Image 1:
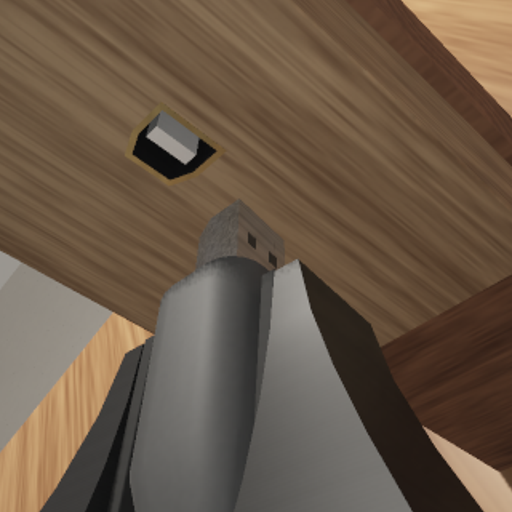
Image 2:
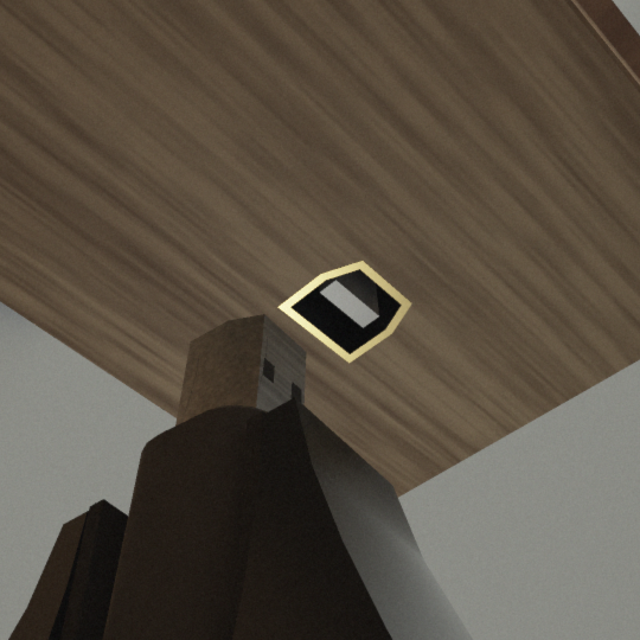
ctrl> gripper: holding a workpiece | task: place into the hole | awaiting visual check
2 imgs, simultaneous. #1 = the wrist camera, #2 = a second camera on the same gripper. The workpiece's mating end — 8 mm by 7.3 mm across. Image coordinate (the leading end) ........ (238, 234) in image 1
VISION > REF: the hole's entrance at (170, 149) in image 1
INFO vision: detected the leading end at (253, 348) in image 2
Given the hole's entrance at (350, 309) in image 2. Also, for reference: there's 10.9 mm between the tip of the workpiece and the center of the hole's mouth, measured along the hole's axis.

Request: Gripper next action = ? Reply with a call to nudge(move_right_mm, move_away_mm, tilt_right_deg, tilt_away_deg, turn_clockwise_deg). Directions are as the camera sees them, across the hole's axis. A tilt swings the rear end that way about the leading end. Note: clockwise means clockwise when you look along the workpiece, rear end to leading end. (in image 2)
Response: nudge(9.0, 4.6, 2, -5, -7)
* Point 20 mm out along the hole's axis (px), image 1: (143, 265)
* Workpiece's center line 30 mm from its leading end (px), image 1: (227, 474)
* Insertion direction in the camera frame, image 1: [0.01, -0.64, 0.77]
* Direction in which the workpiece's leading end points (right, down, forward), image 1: [-0.02, -0.57, 0.82]
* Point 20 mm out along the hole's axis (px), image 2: (361, 465)
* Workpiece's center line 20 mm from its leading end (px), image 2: (231, 559)
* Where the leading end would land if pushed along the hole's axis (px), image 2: (258, 272)
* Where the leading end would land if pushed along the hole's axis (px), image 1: (243, 176)
